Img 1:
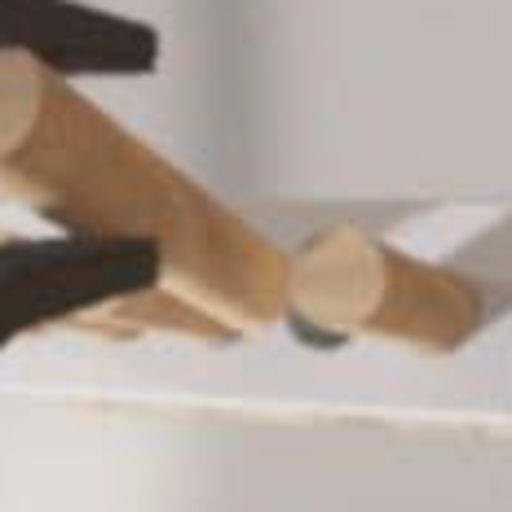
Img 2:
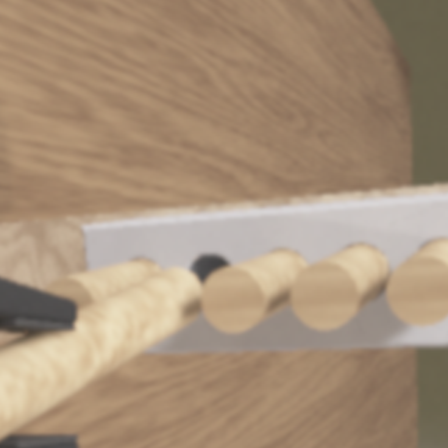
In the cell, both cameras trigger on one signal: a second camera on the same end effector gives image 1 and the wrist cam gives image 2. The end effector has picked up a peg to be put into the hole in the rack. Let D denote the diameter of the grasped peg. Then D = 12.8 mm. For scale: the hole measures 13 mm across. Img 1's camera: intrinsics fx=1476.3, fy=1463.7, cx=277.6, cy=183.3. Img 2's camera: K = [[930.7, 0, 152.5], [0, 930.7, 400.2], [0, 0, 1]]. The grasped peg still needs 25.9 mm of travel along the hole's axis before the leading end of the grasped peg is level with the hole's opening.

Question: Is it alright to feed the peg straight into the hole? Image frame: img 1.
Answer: Not yet. Tilt the peg's back end 7° toward the bottom of the picture and 4° further from the camera, pivoting on its tip. Shift the peg 0.8 mm nearer to the camera. Then slide it straight in.
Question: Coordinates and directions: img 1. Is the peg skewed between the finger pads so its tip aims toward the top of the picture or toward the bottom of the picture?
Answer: Down
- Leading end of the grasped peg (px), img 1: [253, 285]
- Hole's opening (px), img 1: [325, 308]
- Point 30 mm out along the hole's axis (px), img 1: [245, 285]
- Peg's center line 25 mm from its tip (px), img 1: [190, 243]
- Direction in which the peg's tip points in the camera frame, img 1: [0.30, 0.27, 0.92]
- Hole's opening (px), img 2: [210, 281]
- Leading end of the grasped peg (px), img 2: [176, 296]
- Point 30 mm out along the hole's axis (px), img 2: [167, 297]
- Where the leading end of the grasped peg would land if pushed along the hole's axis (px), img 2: [212, 283]
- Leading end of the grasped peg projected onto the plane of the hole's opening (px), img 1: [321, 304]
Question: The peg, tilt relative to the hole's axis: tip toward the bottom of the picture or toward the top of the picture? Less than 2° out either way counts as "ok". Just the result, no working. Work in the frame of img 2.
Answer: Up
